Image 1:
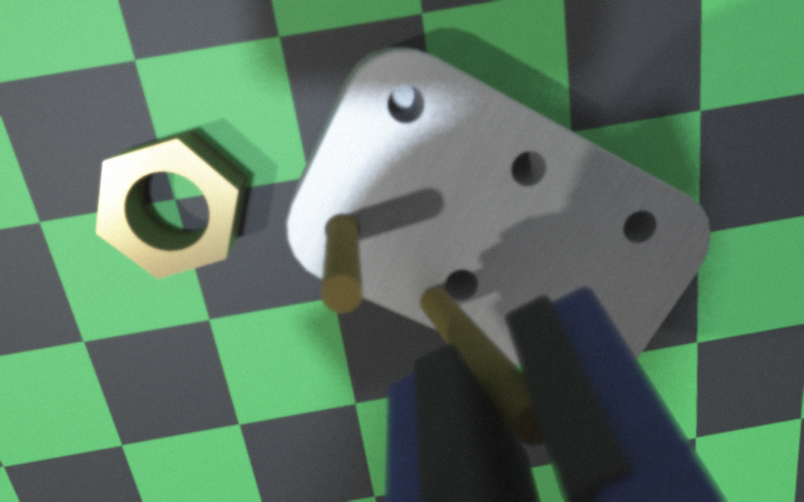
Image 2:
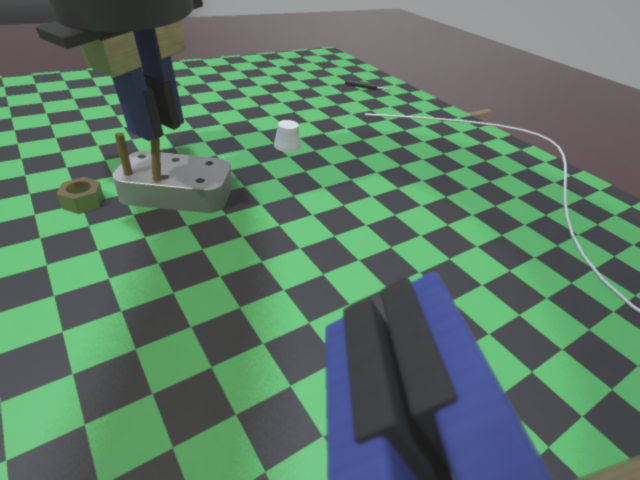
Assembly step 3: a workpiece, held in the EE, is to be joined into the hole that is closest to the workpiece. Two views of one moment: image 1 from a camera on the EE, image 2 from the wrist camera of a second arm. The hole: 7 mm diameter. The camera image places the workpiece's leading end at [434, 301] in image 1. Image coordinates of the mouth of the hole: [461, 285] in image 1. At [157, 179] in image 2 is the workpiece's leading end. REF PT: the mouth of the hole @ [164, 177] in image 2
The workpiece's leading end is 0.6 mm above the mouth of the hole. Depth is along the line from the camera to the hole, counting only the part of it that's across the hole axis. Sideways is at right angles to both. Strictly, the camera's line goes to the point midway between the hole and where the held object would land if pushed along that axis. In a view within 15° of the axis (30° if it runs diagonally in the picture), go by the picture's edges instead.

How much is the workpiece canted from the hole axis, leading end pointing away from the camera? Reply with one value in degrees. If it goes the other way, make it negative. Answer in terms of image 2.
-6.3
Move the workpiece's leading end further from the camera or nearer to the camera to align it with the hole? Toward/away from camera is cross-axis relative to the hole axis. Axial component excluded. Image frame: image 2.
further
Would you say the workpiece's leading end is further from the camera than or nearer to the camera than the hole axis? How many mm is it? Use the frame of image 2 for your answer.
3.5 mm nearer
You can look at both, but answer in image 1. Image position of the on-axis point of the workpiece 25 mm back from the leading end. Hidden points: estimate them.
[473, 347]
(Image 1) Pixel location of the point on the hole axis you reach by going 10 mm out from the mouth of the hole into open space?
[470, 305]
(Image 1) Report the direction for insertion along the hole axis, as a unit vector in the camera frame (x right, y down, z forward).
[-0.08, -0.33, 0.94]
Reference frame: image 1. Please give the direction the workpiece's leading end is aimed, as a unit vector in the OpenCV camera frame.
[-0.20, -0.23, 0.95]
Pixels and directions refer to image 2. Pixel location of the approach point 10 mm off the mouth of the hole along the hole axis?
[162, 165]
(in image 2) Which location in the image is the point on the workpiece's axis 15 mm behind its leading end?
[156, 160]
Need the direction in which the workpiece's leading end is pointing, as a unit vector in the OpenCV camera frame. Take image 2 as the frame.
[-0.15, 0.85, 0.51]
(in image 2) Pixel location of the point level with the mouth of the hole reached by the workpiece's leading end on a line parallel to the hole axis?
[157, 180]
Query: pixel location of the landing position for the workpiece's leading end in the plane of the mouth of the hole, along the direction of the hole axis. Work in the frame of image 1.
[434, 300]
